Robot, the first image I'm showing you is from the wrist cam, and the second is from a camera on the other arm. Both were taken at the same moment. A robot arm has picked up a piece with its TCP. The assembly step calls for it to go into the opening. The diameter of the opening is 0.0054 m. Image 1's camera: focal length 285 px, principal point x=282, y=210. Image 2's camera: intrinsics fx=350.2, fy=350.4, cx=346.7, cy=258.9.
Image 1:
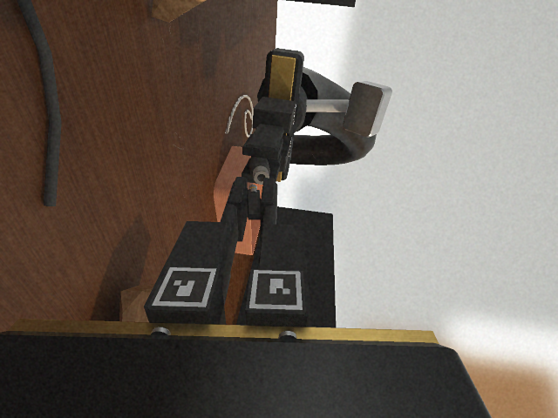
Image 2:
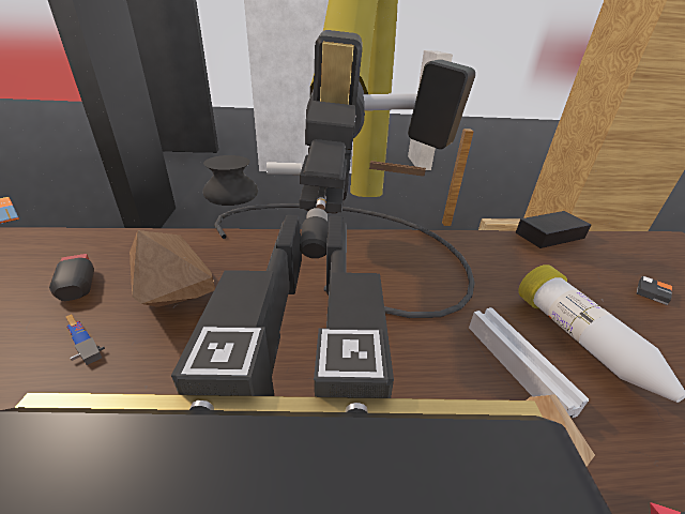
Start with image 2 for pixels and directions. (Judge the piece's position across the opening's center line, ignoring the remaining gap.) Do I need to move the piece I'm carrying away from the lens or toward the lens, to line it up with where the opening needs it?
I need to move it toward the lens.

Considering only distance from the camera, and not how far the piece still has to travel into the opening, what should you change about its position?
Move it closer to the camera

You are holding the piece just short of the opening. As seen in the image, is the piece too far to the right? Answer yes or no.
Yes

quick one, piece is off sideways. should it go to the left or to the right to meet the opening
to the left

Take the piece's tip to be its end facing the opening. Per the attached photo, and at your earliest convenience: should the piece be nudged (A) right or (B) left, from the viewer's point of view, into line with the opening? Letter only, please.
B
